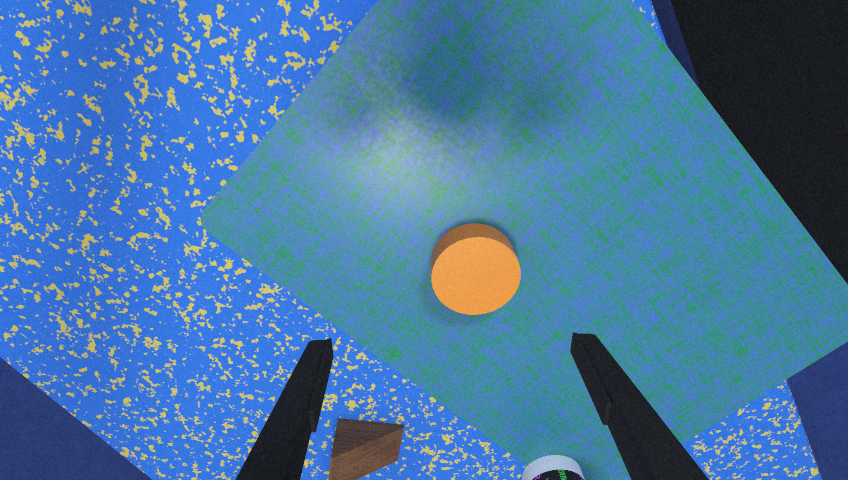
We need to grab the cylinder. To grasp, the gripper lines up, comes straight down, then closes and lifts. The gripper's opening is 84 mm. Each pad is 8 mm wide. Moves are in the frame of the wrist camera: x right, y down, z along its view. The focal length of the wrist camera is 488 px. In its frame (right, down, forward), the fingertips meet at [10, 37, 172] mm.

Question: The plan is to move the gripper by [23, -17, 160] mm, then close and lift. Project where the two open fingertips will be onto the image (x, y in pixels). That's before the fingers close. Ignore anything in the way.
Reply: [410, 271] and [533, 268]

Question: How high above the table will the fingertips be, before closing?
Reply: 12 mm

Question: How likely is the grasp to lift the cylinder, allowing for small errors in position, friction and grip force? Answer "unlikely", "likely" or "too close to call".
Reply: likely

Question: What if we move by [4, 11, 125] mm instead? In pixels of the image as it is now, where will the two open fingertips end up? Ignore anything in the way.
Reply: [377, 320] and [515, 317]

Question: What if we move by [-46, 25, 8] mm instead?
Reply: [210, 409] and [439, 403]

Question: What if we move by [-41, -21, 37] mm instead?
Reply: [253, 279] and [449, 274]

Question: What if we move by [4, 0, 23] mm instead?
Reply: [354, 334] and [564, 329]
